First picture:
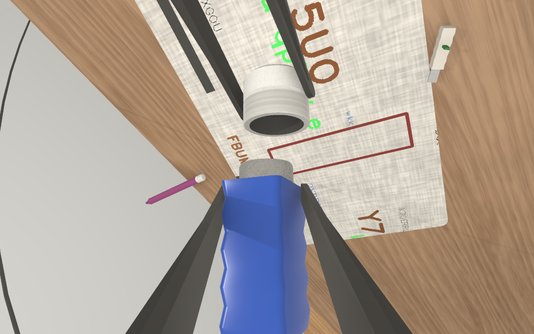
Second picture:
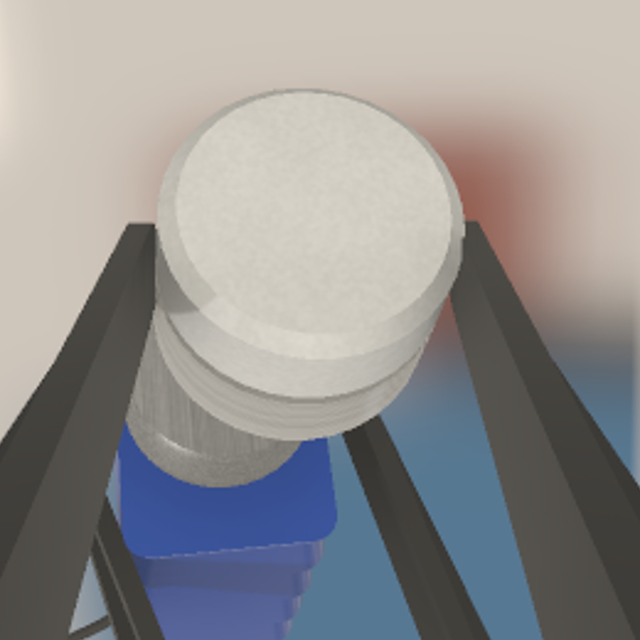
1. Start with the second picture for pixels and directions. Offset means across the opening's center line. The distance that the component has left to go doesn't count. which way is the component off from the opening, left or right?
left

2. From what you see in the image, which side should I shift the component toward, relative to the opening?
The right

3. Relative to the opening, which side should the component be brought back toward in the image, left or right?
Right
